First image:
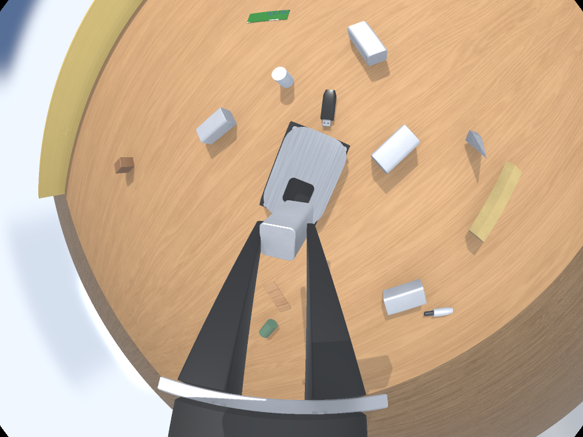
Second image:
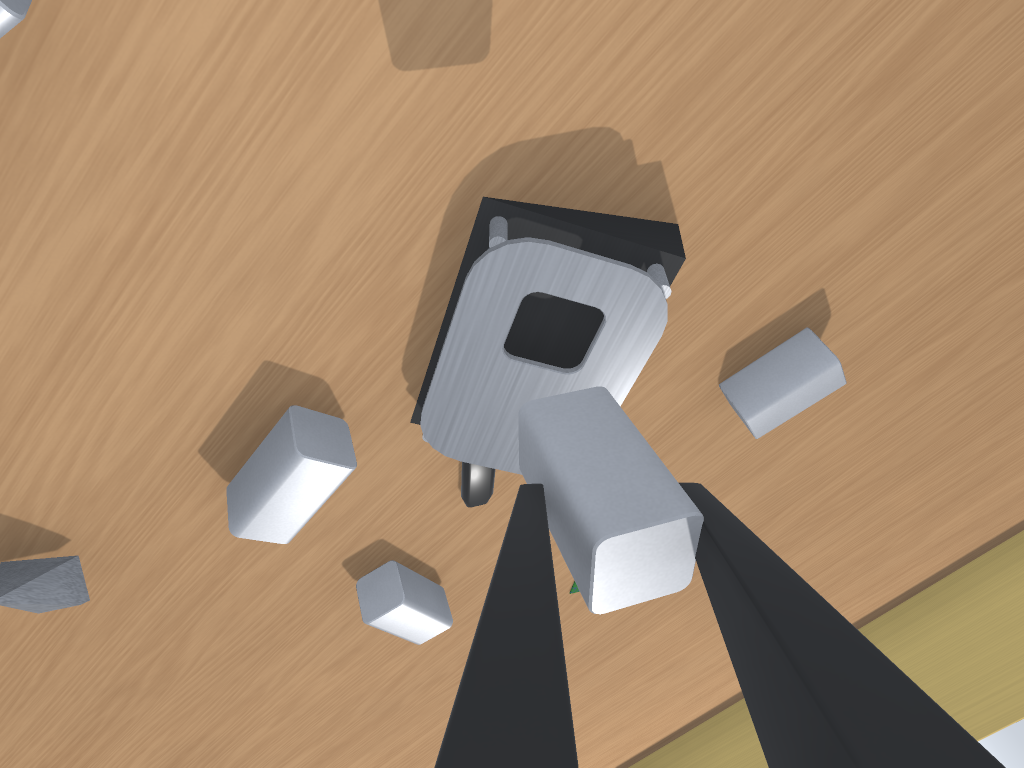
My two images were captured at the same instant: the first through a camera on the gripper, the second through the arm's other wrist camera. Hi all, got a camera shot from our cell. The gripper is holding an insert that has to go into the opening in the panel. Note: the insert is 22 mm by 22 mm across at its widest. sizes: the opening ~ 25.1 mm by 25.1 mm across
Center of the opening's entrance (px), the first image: (298, 193)
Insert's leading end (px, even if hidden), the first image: (298, 215)
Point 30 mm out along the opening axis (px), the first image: (298, 201)
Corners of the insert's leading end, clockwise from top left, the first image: (285, 200), (313, 204), (311, 230), (285, 225)
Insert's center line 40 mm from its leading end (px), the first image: (278, 240)
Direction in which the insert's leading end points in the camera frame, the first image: [0.33, -0.38, 0.86]
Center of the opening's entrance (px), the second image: (553, 335)
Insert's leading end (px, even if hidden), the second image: (562, 430)
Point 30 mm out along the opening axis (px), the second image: (559, 404)
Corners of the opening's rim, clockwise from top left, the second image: (526, 288), (610, 312), (577, 376), (499, 356)
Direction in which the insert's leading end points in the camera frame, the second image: [-0.30, -0.54, 0.78]
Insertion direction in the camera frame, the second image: [0.00, -0.65, 0.76]
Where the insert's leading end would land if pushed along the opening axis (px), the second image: (552, 317)
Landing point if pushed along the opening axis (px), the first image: (298, 200)
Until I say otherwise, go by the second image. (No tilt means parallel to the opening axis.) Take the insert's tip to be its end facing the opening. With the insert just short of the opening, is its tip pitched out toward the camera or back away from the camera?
Back away from the camera
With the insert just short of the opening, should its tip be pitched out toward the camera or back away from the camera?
Out toward the camera
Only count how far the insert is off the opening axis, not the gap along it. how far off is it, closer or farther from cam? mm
closer, 6.3 mm
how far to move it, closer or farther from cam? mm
farther, 6.3 mm
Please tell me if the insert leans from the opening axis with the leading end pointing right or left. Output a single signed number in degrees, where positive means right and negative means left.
-18
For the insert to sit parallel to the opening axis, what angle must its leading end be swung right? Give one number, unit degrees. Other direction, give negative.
+18
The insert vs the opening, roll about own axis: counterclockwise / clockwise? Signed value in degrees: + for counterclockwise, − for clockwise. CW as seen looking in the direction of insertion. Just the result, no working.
+19
